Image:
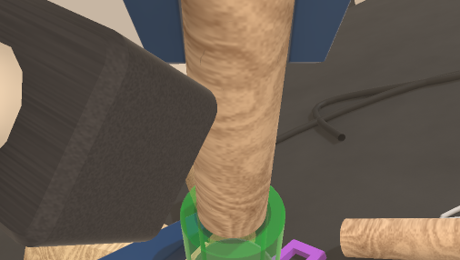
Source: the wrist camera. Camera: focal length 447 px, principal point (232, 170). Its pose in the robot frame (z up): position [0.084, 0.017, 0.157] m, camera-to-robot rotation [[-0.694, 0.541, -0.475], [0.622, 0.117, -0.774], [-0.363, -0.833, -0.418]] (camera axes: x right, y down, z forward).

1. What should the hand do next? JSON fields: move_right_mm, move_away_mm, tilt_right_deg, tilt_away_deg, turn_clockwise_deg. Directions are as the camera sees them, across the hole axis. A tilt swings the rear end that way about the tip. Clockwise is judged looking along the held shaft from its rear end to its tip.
{"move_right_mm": 0.2, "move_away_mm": 0.1, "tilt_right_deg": -1, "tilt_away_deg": 2, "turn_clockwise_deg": 0}
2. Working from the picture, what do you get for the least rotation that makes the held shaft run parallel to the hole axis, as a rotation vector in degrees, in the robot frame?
[3, 0, 0]
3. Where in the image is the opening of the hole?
(232, 211)
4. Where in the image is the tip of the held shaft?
(231, 208)
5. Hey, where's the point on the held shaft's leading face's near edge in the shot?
(232, 238)
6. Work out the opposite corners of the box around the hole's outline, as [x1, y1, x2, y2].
[196, 184, 268, 241]
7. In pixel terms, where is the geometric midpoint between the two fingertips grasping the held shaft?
(236, 54)
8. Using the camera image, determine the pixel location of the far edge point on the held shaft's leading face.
(231, 181)
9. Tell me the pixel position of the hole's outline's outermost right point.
(268, 210)
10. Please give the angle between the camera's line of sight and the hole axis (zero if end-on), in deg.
37 degrees
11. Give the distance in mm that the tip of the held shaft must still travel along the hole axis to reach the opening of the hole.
1.6 mm
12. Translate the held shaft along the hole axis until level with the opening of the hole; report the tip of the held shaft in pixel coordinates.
(232, 211)
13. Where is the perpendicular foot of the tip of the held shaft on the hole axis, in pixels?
(232, 208)
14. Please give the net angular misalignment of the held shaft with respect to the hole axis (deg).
3 degrees
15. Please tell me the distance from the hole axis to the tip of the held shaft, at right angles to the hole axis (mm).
0.2 mm
